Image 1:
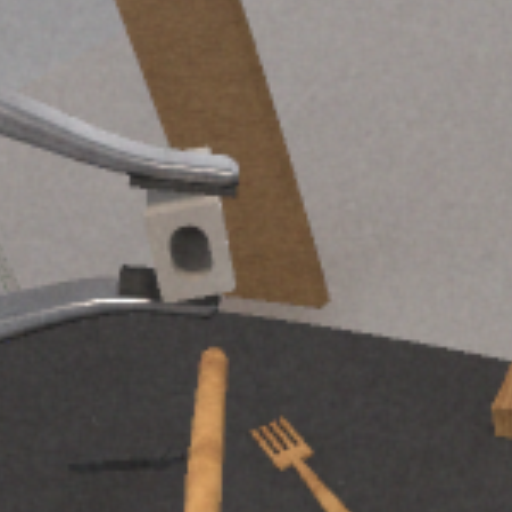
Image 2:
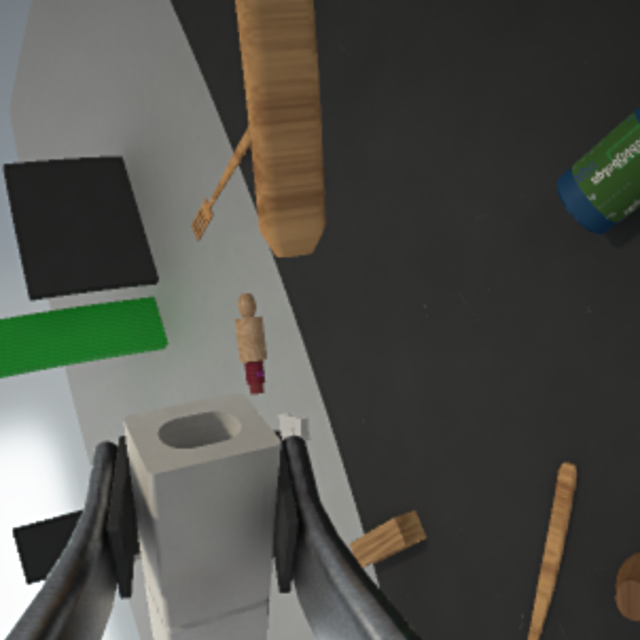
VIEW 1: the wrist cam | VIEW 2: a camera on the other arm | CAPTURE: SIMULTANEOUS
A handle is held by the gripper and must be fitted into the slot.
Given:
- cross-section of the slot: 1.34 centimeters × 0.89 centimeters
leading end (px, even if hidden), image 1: (214, 365)
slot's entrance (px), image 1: (190, 253)
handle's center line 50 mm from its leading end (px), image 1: (206, 461)
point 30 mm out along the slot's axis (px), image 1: (194, 302)
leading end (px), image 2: (294, 252)
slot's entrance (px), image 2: (199, 429)
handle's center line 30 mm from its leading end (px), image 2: (279, 49)
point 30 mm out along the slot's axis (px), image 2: (194, 246)
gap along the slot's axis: 27 mm
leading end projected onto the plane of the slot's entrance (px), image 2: (285, 406)
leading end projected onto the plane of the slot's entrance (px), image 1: (209, 315)

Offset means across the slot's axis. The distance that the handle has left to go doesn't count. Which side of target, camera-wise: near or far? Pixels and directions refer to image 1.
Far.

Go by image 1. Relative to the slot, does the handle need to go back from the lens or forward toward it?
Forward toward the lens, 15 mm.

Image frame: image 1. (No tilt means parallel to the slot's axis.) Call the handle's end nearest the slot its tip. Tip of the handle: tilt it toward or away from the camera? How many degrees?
Toward, 7.3°

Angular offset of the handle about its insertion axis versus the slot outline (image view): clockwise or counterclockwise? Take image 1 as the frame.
clockwise

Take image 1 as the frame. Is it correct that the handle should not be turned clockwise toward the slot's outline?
Yes
